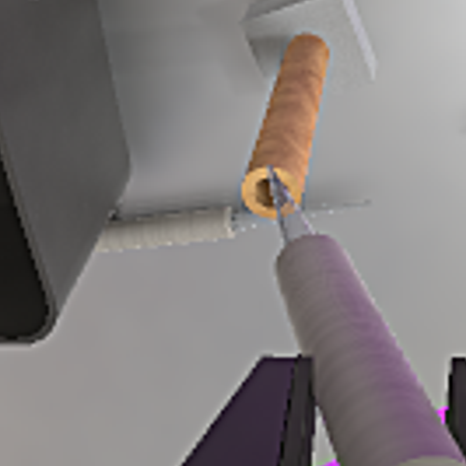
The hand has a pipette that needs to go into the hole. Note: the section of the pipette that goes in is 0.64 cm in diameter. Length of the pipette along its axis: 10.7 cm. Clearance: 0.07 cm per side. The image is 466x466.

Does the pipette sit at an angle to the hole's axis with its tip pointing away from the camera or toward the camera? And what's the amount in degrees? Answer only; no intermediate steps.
16.7° away
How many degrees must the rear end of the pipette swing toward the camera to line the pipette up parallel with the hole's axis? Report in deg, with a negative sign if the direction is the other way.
-16.7
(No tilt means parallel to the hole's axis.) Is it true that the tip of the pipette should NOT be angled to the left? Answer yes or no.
yes
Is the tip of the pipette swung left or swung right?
It's swung left.
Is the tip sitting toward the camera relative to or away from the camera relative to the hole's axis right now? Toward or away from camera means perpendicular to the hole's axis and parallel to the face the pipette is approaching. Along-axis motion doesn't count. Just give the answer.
Toward
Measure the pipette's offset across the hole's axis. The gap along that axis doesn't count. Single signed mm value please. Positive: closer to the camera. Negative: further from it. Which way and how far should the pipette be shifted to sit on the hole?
-7
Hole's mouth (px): [271, 193]
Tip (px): [269, 168]
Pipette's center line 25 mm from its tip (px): [286, 208]
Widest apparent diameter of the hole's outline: 37 px
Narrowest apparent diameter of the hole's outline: 31 px
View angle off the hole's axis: 32.7°
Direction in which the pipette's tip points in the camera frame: [-0.25, -0.21, 0.95]
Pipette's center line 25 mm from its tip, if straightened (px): [250, 237]
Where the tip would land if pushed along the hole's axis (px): [271, 162]
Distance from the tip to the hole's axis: 8 mm
